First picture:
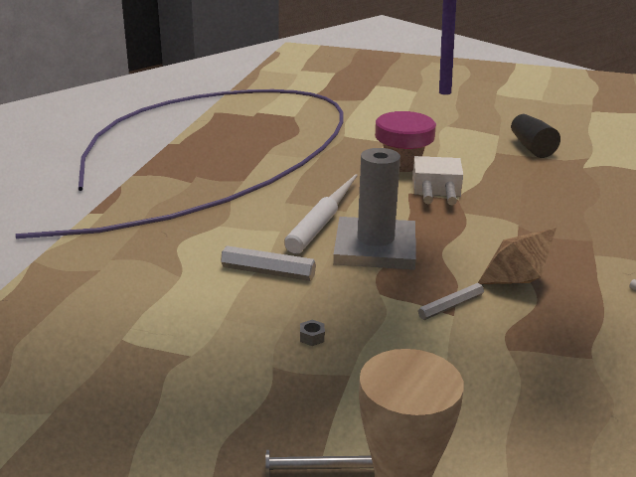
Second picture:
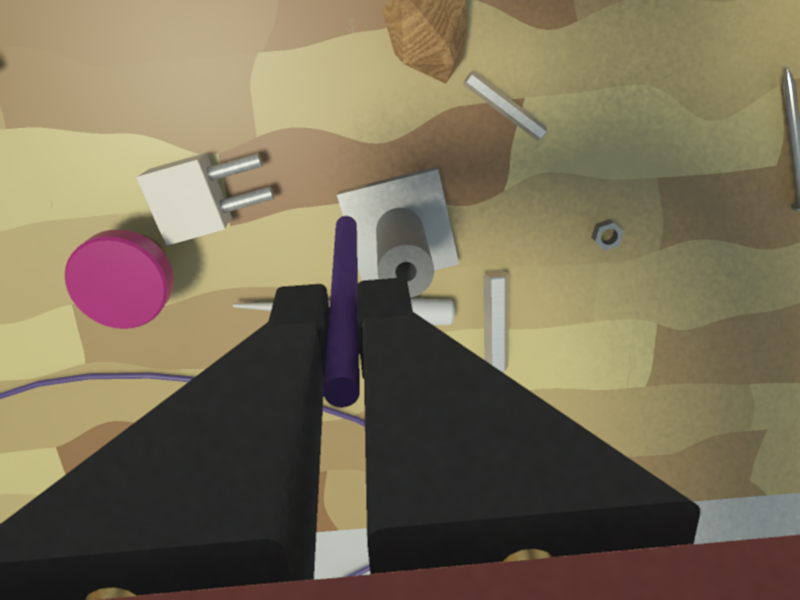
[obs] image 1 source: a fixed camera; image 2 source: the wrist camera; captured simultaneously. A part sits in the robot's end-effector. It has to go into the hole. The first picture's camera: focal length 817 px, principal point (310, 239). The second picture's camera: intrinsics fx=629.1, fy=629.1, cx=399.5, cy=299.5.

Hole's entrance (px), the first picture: (380, 155)
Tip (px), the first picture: (445, 92)
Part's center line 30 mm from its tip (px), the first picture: (448, 24)
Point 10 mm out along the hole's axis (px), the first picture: (381, 134)
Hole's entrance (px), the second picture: (405, 271)
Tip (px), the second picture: (346, 225)
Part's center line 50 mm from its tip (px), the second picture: (343, 319)
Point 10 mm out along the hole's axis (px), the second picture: (407, 284)
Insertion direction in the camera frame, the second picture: [-0.05, -0.41, 0.91]
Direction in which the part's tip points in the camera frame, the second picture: [-0.07, -0.44, 0.89]
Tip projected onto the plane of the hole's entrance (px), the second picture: (349, 198)
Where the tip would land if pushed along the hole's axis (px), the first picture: (439, 149)

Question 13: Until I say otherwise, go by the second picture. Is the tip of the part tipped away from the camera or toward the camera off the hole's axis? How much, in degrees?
Toward, 2°

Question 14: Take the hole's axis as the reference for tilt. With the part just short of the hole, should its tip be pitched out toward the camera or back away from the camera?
Back away from the camera

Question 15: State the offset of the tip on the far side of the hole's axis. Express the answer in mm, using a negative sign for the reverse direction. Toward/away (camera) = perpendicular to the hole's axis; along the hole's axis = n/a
-23.7

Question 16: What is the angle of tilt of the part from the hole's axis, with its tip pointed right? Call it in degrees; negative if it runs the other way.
-1
